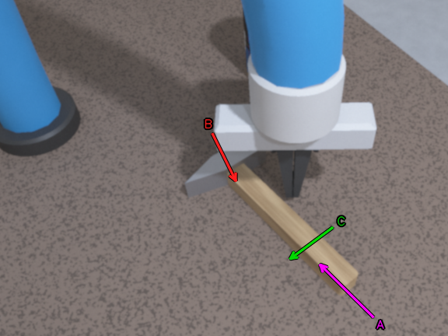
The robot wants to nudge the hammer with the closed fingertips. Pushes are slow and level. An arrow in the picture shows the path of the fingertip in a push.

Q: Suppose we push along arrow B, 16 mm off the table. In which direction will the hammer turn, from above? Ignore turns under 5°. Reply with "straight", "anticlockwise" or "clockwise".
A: anticlockwise
